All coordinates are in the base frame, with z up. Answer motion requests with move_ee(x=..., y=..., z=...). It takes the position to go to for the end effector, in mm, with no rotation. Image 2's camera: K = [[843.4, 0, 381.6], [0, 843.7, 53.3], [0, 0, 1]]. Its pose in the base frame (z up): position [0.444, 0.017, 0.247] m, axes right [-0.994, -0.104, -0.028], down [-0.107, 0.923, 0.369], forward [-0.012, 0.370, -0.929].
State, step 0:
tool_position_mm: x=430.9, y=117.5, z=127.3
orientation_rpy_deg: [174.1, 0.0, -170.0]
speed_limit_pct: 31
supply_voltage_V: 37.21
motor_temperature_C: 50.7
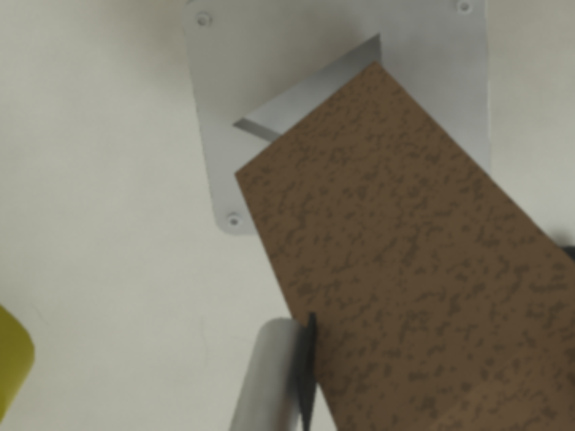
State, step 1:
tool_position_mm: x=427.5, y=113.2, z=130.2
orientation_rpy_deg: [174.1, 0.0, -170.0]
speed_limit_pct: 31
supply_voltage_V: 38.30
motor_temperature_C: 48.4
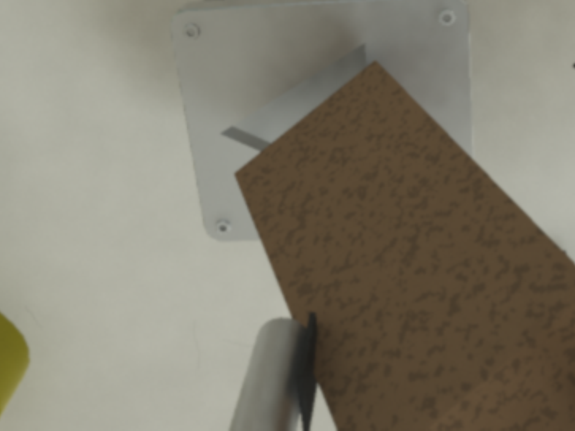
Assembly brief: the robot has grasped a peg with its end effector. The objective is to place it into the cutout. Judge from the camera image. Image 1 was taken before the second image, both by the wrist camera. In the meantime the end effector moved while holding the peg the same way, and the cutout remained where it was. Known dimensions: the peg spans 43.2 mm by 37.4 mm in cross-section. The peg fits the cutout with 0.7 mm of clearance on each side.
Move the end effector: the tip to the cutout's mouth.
move_ee(x=431.4, y=112.6, z=121.6)

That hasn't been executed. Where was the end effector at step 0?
x=430.9, y=117.5, z=127.3
